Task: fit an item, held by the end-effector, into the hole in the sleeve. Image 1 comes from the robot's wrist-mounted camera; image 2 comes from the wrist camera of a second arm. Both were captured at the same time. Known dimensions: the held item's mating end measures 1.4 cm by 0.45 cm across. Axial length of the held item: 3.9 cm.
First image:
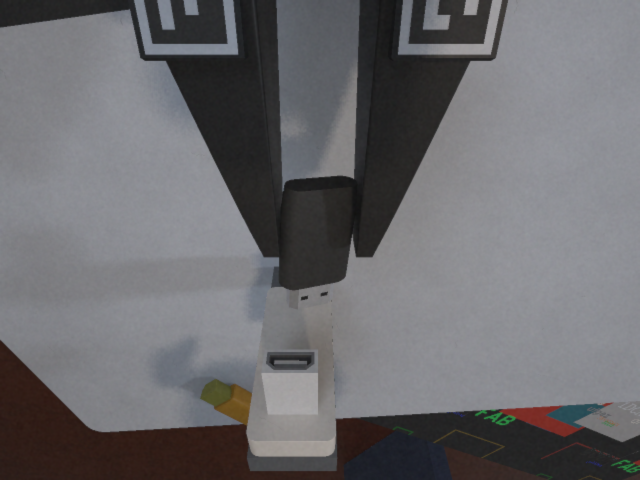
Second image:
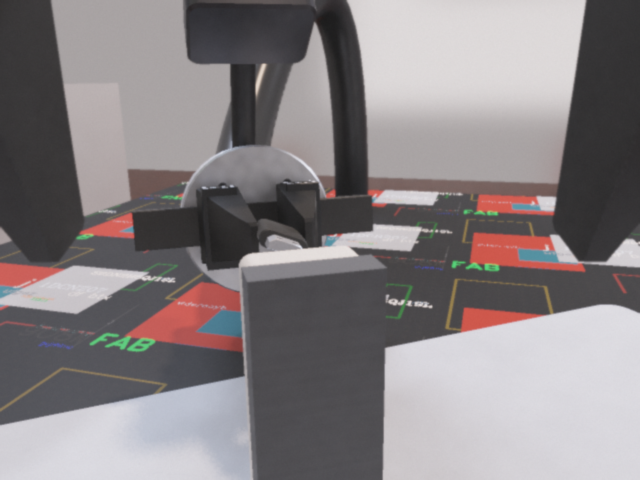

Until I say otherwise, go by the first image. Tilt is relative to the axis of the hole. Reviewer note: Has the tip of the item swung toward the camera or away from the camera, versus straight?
The tip has swung 5° toward the camera.
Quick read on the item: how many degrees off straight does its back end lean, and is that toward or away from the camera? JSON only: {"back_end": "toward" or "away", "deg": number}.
{"back_end": "away", "deg": 5}
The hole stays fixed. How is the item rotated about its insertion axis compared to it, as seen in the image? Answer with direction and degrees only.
counterclockwise 22 degrees
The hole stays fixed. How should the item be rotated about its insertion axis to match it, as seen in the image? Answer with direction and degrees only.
clockwise 22 degrees
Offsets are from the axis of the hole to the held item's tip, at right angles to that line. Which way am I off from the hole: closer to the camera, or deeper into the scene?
Deeper into the scene.
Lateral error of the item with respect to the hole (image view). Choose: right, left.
Right
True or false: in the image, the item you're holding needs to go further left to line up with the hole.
True
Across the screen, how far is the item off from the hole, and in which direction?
7 mm to the right
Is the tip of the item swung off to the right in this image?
No.
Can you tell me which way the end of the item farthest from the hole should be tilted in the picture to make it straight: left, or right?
Left
